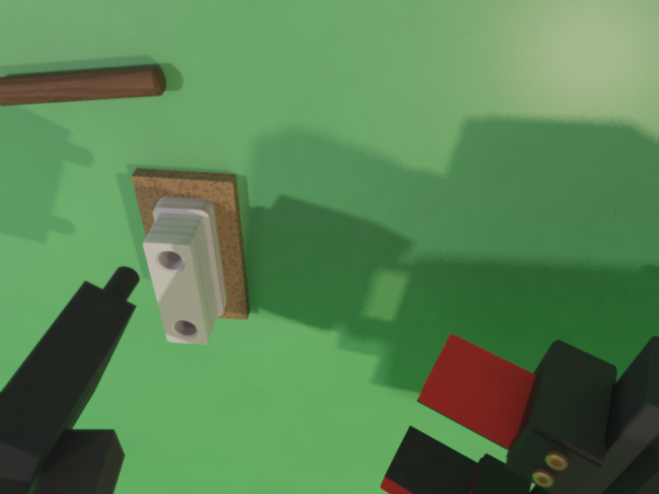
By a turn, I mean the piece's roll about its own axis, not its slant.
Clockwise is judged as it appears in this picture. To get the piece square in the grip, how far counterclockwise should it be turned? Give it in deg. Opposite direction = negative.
28
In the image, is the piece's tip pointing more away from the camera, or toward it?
Away
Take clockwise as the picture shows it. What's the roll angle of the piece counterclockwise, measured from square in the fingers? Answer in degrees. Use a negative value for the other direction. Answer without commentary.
-28
